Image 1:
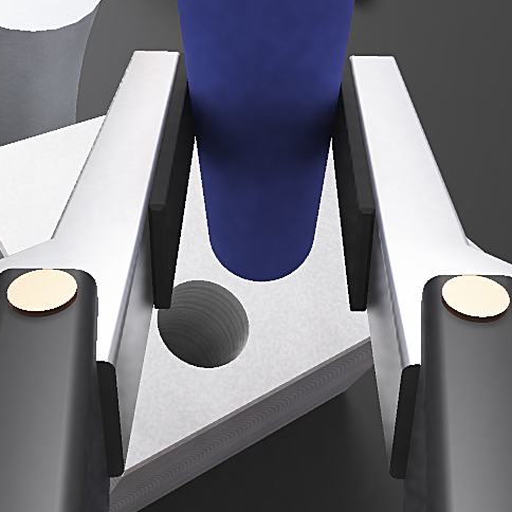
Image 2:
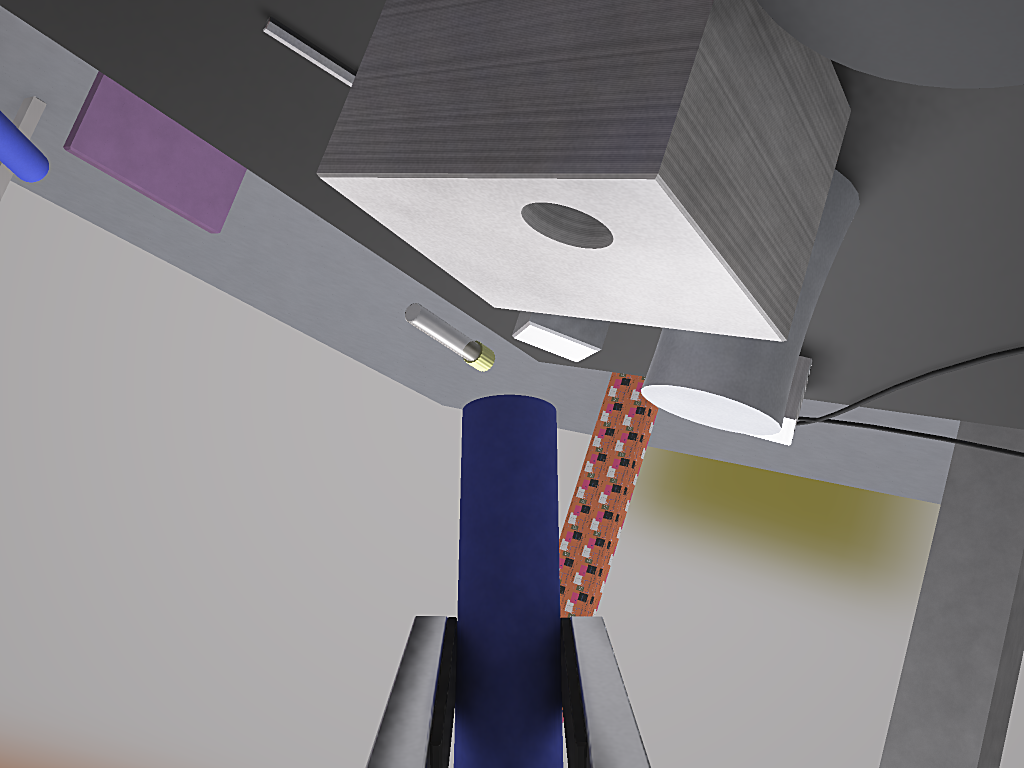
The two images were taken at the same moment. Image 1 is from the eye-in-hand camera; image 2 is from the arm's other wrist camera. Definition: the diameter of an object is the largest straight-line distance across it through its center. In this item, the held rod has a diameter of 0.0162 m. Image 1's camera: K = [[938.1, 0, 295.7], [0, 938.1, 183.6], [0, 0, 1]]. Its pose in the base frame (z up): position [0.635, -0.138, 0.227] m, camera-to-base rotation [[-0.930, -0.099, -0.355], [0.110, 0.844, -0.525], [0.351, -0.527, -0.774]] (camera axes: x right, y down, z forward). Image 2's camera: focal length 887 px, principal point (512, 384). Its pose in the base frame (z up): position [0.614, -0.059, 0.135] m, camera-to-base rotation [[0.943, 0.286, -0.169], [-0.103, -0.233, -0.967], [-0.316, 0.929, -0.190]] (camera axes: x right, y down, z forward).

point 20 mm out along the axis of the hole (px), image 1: (236, 273)
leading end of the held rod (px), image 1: (261, 231)
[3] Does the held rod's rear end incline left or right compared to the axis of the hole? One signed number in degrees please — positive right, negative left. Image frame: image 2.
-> 17
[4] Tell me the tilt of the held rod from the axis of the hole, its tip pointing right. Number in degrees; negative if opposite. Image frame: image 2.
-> -17
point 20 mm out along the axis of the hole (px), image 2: (532, 327)
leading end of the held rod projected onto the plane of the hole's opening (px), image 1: (198, 326)
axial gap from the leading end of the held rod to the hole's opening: 35.7 mm
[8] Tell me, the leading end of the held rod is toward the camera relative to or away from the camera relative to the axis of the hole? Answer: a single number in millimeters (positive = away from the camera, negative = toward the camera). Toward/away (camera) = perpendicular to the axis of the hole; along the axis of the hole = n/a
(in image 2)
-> -0.9
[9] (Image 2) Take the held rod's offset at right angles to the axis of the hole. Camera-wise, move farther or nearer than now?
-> Farther
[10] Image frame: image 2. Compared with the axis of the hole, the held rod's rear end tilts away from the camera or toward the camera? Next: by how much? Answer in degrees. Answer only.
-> toward, 13°
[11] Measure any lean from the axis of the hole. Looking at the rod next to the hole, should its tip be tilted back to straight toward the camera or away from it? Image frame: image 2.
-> Its tip should be tilted back toward the camera.
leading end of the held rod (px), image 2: (509, 412)
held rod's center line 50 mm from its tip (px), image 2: (508, 722)
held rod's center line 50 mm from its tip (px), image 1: (264, 65)
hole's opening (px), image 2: (566, 226)
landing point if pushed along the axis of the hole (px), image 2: (572, 226)
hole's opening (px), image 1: (203, 322)
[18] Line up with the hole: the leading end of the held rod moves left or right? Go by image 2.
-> left
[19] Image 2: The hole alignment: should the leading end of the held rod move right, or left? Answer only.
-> left
